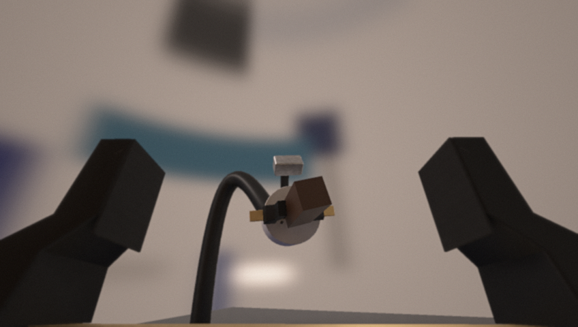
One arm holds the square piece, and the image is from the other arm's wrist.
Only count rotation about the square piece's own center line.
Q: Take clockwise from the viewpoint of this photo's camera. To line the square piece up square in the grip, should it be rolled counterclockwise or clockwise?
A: Clockwise
